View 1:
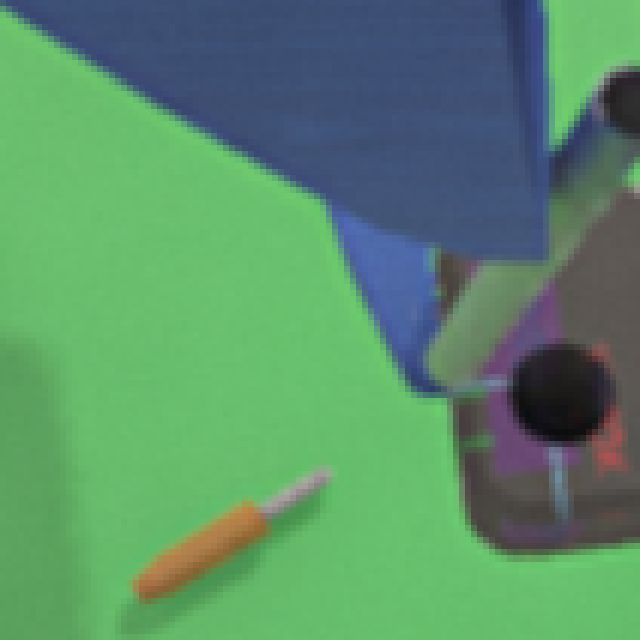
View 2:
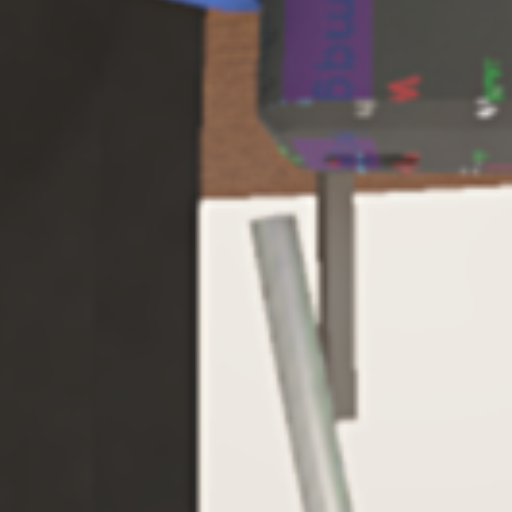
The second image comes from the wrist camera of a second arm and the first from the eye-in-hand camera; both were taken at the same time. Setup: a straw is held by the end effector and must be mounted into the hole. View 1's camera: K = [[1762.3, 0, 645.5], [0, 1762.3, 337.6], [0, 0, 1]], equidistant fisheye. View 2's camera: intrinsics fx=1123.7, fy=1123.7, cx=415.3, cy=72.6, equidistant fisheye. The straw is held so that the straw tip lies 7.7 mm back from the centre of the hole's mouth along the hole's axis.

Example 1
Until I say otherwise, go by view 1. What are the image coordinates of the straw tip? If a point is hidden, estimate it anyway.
x=452, y=362
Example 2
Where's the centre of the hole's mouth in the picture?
x=561, y=394
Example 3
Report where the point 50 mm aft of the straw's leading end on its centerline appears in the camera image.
x=563, y=202
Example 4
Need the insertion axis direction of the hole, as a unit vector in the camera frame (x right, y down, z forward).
[-0.10, 0.26, 0.96]
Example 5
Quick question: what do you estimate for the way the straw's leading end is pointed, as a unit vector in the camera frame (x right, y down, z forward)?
[-0.28, 0.28, 0.92]
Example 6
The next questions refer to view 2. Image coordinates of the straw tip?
x=272, y=218
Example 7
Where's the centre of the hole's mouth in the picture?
x=371, y=160
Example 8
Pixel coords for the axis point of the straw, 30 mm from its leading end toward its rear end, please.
x=317, y=458
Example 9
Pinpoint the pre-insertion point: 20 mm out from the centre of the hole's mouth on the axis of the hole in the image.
x=370, y=319
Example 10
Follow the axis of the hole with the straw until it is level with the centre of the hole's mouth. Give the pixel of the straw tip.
x=273, y=156
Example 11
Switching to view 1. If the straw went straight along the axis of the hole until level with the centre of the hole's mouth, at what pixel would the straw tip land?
x=453, y=378
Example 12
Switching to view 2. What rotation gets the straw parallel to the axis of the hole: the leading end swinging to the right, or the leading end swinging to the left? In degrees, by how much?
Right, 11°
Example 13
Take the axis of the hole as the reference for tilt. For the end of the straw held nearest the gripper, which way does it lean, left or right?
right
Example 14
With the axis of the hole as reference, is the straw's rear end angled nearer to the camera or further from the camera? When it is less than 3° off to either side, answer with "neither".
neither
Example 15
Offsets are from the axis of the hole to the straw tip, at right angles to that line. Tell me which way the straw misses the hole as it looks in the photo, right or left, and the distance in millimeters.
Left, 12 millimeters
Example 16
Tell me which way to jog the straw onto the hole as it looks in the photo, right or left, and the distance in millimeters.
Right, 12 millimeters
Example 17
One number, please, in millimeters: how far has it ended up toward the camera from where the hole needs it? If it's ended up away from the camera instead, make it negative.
+2 mm
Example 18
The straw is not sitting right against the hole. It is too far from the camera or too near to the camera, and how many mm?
Too near to the camera, by 2 mm.
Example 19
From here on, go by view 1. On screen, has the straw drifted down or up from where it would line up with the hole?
Up
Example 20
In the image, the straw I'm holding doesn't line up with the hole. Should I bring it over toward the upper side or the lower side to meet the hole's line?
lower
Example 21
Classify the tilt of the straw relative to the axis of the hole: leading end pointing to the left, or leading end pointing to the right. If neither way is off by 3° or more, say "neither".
Left
